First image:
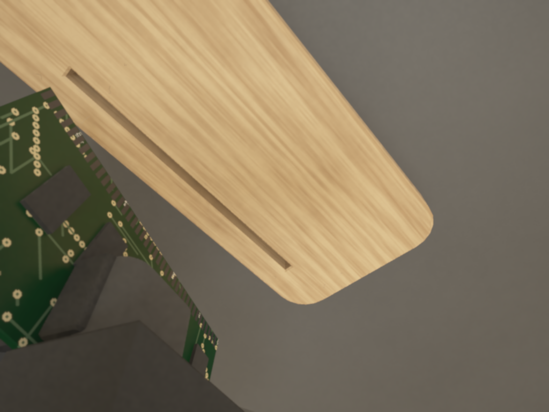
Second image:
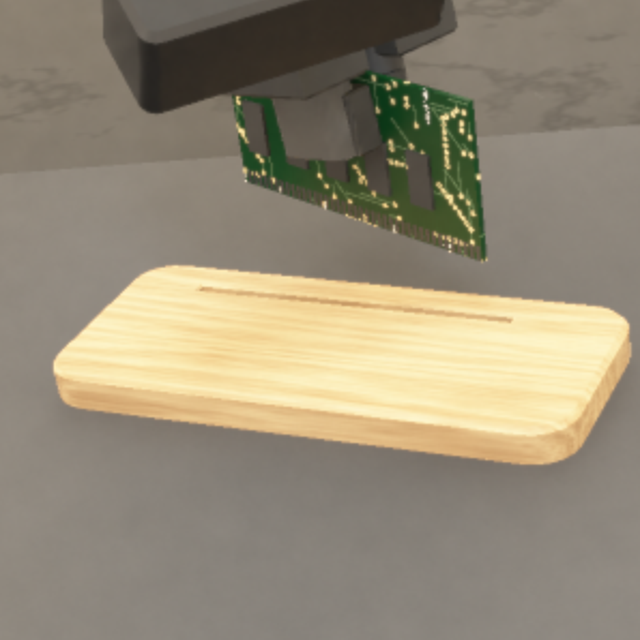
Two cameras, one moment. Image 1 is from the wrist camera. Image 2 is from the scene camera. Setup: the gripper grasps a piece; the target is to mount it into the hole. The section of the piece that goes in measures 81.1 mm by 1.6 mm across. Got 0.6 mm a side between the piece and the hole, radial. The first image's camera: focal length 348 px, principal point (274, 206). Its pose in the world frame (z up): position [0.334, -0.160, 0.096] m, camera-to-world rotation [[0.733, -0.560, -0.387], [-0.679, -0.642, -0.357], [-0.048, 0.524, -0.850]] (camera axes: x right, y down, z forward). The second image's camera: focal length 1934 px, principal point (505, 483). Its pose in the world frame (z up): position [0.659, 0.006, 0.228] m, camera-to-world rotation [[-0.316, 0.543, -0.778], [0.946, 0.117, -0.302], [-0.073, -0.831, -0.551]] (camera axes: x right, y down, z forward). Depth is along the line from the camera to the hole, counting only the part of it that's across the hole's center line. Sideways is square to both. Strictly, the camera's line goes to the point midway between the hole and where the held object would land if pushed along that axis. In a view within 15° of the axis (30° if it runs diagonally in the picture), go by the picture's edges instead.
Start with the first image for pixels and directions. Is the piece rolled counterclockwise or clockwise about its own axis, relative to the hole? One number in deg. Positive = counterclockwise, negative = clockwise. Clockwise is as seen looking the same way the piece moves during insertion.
-22
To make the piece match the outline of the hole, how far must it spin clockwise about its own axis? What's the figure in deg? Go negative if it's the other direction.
-22
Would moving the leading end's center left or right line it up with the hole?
right
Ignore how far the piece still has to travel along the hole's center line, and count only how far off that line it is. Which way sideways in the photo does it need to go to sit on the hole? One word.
right
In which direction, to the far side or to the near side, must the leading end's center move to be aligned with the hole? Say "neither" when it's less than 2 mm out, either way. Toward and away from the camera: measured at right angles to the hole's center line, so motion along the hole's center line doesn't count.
near side
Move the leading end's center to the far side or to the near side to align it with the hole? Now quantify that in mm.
near side, 10 mm
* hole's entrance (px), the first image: (194, 185)
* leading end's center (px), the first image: (150, 241)
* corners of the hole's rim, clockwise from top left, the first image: (72, 71), (290, 265), (283, 269), (66, 79)
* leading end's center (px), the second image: (360, 219)
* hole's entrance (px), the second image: (351, 302)
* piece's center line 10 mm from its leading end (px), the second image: (355, 181)
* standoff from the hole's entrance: 17 mm
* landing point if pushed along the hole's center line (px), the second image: (368, 282)
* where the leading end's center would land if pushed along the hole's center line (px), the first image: (170, 206)
